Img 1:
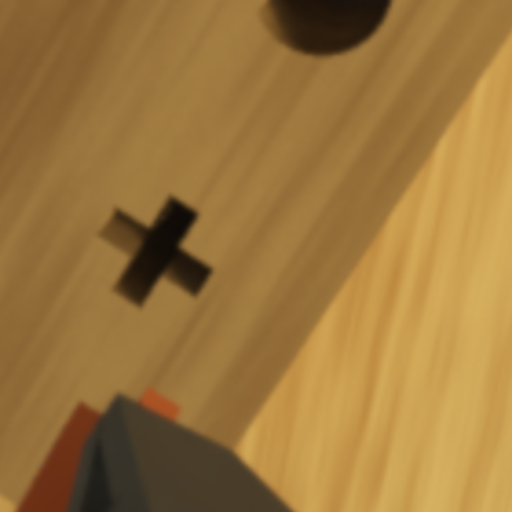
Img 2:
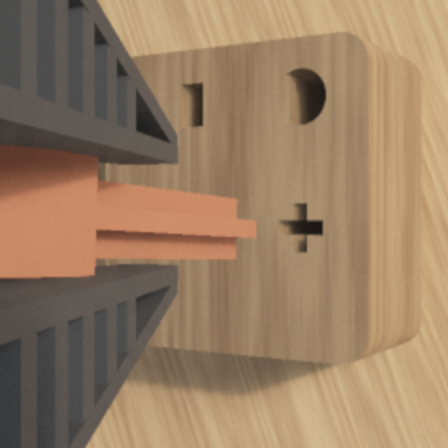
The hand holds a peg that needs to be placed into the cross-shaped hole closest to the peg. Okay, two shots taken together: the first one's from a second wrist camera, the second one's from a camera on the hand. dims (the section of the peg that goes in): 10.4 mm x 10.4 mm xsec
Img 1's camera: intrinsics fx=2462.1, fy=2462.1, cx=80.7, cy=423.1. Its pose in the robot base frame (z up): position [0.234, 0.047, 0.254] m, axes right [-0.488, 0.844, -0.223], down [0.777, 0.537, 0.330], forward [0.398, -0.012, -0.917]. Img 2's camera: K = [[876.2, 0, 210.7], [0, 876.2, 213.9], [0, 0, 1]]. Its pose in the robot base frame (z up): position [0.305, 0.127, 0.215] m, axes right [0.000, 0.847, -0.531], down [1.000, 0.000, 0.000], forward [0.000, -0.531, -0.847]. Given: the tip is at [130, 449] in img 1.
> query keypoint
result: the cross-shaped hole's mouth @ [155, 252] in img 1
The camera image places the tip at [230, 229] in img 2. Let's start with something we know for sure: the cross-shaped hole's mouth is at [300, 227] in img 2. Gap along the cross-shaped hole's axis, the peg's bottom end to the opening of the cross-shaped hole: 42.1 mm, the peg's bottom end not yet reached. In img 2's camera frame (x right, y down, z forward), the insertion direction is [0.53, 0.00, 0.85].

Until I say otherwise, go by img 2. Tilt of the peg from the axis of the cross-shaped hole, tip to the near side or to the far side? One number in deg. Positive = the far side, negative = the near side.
2
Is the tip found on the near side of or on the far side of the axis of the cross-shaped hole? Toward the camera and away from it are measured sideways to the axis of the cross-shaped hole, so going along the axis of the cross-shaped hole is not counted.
near side
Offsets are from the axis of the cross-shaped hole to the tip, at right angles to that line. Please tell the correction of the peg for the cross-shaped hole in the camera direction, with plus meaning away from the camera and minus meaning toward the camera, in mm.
+7.4 mm
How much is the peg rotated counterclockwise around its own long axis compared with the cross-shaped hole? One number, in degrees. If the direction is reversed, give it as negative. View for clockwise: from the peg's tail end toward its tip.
0
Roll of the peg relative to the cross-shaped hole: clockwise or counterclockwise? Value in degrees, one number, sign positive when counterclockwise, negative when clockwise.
0
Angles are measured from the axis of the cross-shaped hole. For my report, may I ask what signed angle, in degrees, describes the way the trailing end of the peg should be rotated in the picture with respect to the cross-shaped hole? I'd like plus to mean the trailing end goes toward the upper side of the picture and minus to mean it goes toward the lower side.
-3°
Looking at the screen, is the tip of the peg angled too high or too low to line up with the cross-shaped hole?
Too low
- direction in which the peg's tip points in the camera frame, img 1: [0.17, -0.31, 0.94]
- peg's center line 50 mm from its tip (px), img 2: [38, 215]
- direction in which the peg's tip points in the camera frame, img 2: [0.50, 0.05, 0.86]
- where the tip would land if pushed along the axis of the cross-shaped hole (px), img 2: [331, 226]
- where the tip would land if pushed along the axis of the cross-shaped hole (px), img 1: [225, 292]
